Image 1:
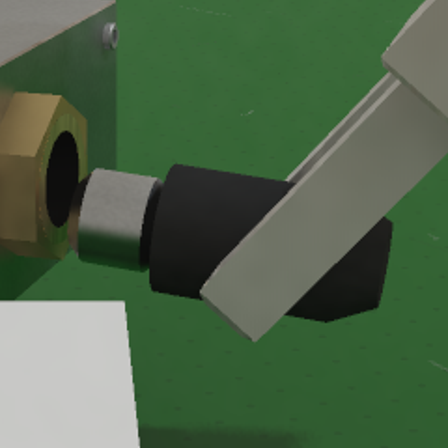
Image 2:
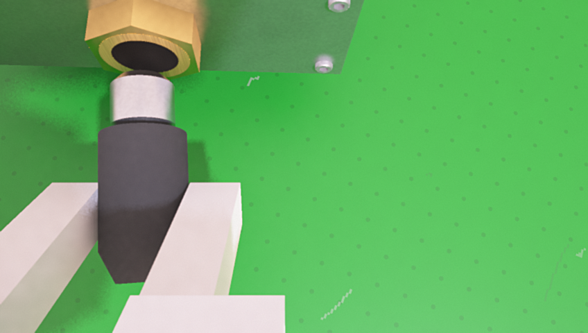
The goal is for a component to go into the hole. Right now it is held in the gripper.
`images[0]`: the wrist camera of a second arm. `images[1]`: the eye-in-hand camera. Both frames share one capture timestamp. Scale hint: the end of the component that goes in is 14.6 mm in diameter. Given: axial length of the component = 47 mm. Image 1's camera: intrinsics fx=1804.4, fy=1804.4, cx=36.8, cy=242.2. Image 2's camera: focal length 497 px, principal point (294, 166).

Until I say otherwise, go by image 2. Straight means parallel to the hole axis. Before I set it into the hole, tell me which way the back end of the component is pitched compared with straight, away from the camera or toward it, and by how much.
Away from the camera by 4°
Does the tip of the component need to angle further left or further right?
Further right
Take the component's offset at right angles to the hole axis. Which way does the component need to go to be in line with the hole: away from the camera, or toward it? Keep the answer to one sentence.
It needs to go toward the camera.
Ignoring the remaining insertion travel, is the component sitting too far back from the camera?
Yes.
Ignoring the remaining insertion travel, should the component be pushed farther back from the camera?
No.
